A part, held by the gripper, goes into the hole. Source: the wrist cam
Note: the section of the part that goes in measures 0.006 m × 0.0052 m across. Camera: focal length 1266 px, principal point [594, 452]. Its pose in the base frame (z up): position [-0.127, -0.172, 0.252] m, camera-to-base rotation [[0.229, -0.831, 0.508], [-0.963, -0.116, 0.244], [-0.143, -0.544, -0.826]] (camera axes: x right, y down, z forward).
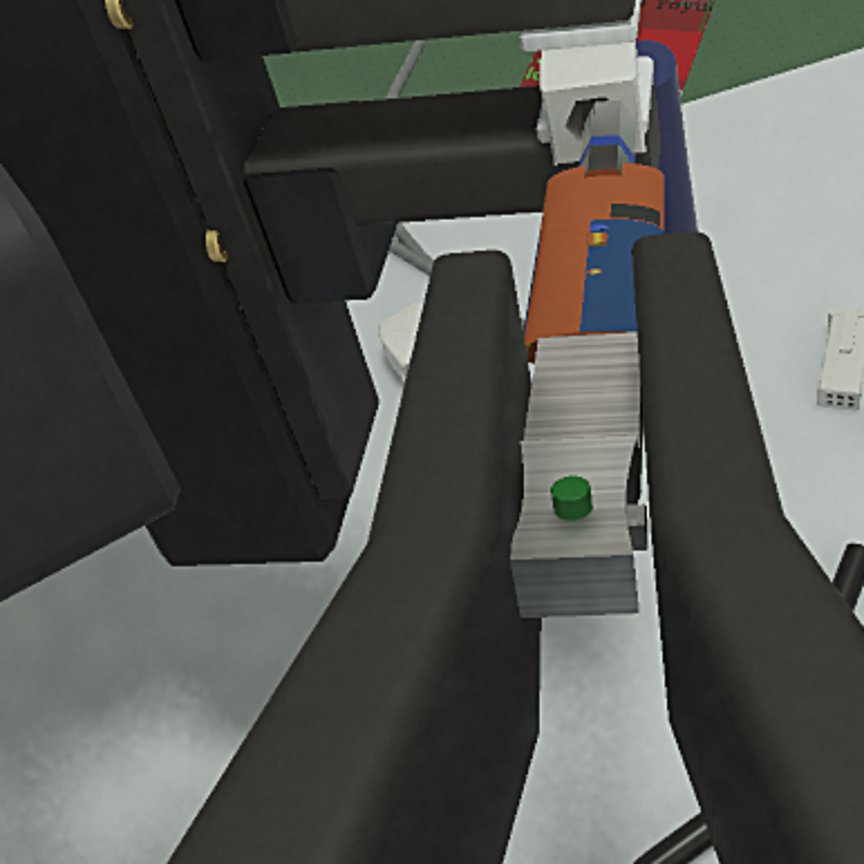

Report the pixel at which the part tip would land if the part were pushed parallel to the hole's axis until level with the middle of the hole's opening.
[609, 112]

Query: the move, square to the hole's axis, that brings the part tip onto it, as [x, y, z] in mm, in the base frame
[-0.8, 1.9, -1.0]

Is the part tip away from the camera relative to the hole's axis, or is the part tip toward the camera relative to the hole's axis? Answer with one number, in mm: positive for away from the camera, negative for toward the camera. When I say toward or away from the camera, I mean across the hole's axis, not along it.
-1.2

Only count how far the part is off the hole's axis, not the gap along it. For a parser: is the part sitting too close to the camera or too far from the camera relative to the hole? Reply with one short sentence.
It is too close to the camera.

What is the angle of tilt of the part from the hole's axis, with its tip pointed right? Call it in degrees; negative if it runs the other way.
3

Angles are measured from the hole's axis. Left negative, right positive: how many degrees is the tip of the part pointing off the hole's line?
3°

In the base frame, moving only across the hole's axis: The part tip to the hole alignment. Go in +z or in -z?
-z

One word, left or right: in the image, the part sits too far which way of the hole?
right

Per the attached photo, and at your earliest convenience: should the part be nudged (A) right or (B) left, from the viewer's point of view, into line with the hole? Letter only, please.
B

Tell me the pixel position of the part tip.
[610, 121]

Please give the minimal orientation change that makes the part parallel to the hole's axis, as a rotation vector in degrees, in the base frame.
[3, -7, 2]

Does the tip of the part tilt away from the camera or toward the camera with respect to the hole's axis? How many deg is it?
Away, 7 degrees

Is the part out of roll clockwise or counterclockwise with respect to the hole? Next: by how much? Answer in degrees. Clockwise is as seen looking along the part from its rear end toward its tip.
Clockwise, 2 degrees

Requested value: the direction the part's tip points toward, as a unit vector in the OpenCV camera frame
[0.04, -0.60, 0.80]

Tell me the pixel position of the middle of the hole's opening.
[594, 122]

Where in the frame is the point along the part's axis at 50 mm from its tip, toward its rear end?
[591, 351]

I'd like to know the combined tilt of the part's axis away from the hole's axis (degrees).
8 degrees
